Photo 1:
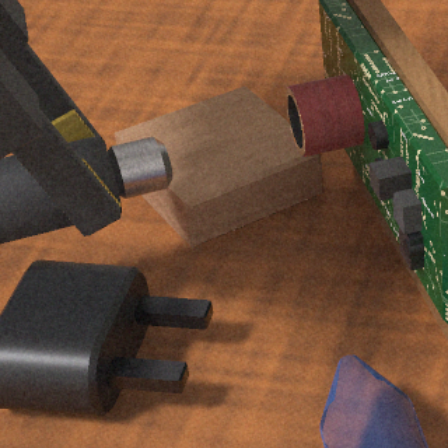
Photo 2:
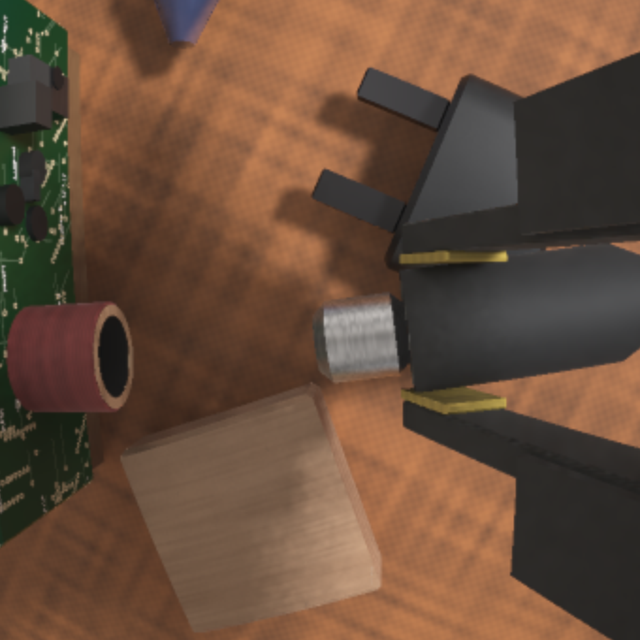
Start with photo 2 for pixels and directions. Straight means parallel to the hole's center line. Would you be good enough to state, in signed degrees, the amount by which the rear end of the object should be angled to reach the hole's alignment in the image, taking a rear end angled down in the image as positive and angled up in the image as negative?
+3.6°
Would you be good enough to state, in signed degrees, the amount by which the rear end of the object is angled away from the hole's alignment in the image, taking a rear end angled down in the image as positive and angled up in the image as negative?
-3.6°
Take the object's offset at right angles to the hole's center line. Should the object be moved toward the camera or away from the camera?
toward the camera
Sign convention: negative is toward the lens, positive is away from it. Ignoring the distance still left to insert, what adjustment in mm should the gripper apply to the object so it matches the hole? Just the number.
-3
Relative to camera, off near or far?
Far
